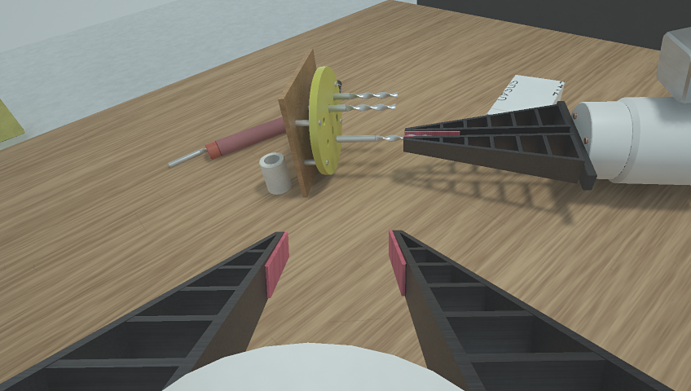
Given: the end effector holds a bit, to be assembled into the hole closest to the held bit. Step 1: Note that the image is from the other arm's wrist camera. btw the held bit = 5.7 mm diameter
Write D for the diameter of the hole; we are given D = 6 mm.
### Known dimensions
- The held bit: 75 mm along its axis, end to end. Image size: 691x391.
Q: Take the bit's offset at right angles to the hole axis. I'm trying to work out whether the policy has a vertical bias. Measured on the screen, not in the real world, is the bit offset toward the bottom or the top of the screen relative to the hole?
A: Top
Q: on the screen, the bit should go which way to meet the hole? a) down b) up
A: a
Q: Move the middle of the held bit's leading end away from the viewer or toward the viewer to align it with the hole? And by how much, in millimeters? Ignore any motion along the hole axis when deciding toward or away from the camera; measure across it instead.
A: Hard to tell from this view: probably between 12.0 mm toward and 3.0 mm away. I'd look again from closer, or from another side.
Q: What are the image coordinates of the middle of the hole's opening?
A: (328, 143)
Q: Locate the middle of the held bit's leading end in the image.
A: (336, 139)
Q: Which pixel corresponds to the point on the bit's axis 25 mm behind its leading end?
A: (365, 138)
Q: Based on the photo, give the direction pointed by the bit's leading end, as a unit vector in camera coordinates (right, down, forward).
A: [-0.98, -0.01, 0.18]
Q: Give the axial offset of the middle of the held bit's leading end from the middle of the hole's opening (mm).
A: 6.8
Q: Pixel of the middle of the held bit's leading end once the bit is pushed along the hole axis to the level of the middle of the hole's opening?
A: (328, 139)
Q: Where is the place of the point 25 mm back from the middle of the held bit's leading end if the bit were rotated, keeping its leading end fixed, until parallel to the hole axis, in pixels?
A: (365, 139)
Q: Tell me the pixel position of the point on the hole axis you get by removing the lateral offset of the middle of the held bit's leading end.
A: (335, 143)
